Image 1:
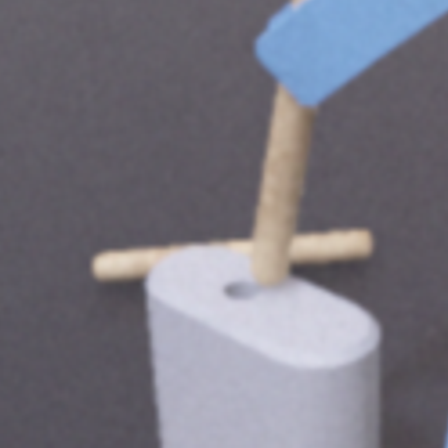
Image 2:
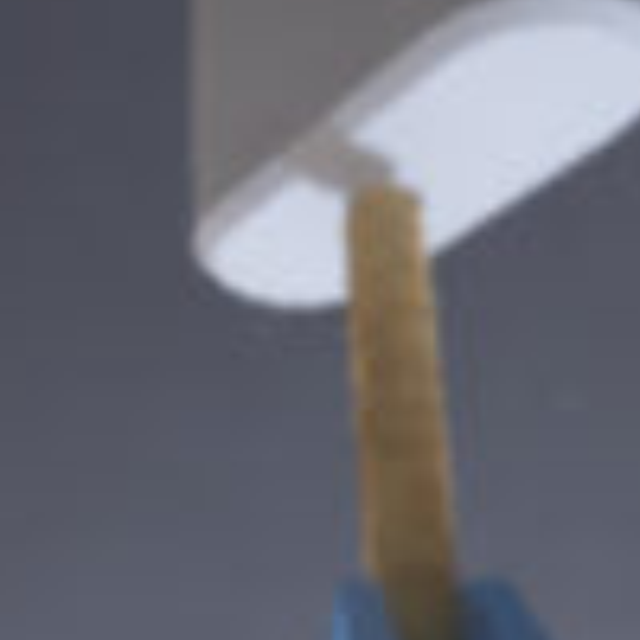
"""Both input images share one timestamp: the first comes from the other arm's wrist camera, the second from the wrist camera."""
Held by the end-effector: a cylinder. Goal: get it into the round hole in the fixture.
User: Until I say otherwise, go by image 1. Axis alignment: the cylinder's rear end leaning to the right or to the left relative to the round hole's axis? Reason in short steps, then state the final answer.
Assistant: Leading end at (266, 283)
30 mm back along its center line: (291, 131)
If it were straight, that would be at (260, 126)
The difference has a component of 30.7 px to the right
At about 6.02 px/mm, that's 30.7 / 6.02 = 5.1 mm
Its rear end leans asin(5.1 / 30) = 10° that way, so its leading end points to the left
Answer: right
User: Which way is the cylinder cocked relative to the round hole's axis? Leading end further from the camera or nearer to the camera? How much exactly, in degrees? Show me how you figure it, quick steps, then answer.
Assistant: If it were straight, the cylinder would be seen about 60° from end-on
It's seen about 58° from end-on
Its rear end leans 60 - 58 = 2° nearer to the camera, so its leading end points further from the camera
Answer: 2 deg further
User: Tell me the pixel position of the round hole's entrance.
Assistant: (242, 289)
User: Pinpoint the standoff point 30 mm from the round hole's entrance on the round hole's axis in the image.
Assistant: (235, 133)
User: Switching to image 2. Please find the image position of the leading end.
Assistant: (380, 194)
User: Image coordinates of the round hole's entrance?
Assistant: (382, 207)
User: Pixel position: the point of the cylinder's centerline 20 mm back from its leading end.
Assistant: (397, 393)
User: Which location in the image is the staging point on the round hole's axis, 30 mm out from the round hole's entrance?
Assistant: (396, 535)
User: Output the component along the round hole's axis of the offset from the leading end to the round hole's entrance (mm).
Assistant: 1.2
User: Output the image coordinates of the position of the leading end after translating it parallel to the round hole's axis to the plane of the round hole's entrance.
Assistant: (379, 181)
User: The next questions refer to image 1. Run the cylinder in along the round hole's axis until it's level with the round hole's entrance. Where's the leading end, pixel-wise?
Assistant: (266, 289)
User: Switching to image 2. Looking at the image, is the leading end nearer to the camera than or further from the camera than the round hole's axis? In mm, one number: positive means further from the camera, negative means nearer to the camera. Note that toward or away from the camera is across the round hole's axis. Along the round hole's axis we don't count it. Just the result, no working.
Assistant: -4.2
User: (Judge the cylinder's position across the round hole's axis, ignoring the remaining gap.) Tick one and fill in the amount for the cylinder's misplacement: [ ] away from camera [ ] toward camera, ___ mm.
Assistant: Toward camera, 4.2 mm
